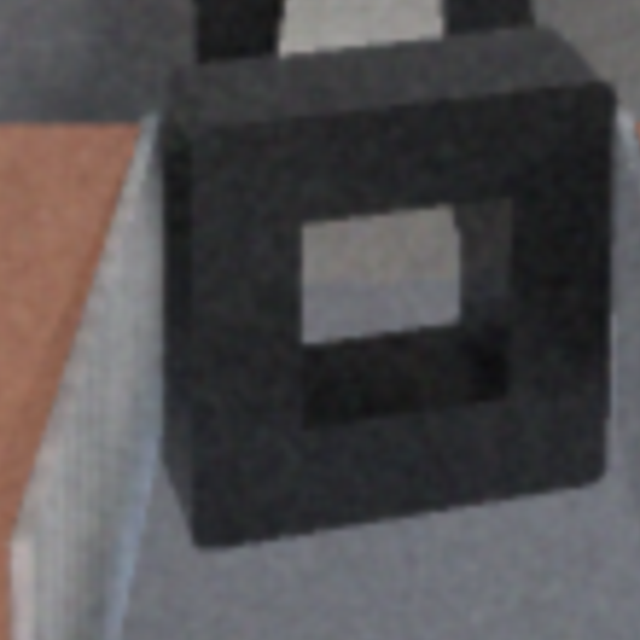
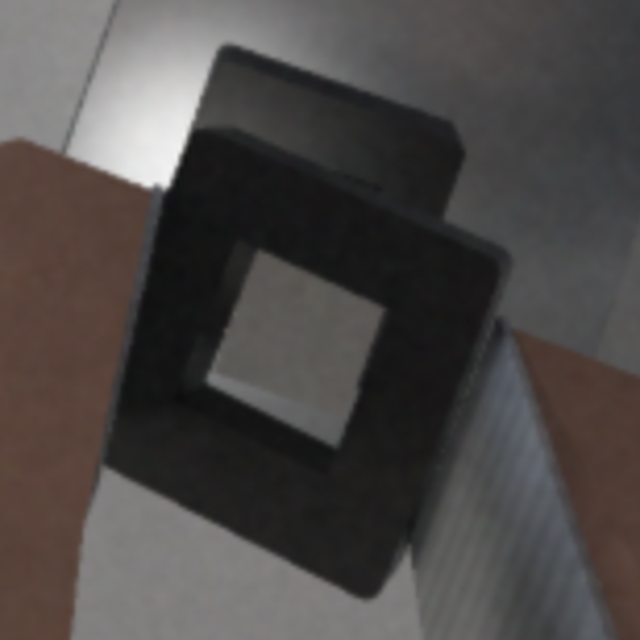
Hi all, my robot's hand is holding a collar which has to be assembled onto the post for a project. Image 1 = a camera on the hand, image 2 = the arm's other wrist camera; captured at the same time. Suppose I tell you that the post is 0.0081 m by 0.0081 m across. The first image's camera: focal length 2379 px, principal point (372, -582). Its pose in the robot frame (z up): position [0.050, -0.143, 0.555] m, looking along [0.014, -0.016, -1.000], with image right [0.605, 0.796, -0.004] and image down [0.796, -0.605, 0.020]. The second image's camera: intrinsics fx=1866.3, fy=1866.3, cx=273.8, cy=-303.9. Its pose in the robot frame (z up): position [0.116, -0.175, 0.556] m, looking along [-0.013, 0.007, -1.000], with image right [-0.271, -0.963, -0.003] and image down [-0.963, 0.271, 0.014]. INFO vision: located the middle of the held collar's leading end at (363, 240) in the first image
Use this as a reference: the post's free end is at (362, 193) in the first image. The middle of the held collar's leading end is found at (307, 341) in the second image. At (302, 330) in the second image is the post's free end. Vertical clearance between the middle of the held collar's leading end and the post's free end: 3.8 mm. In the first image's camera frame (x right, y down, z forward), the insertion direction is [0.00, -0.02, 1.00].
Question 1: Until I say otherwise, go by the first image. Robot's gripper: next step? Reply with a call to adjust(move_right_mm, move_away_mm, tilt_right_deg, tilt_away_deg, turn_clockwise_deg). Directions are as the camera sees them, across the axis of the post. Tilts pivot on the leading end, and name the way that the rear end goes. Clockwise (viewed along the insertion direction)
adjust(-0.1, -0.8, -17, -7, -2)

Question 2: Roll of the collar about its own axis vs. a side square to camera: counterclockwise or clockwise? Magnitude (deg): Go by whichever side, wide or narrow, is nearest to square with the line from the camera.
Clockwise, 29.4°

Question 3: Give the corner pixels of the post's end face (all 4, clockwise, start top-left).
(270, 108), (448, 102), (454, 278), (276, 284)

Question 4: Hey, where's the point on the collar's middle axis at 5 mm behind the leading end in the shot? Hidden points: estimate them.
(397, 296)

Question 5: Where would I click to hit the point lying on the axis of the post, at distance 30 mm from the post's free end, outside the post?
(354, 510)

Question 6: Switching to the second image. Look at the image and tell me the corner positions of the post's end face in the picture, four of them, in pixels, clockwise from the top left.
(259, 241), (391, 288), (344, 418), (213, 372)

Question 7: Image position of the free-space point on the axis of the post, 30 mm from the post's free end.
(310, 584)

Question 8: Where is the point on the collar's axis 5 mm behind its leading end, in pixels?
(286, 352)

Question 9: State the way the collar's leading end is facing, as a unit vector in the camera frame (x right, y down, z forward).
[0.23, 0.21, 0.95]

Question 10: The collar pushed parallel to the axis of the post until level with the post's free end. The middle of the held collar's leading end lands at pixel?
(306, 317)

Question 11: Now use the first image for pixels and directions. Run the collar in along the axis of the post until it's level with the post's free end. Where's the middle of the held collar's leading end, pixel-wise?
(363, 210)
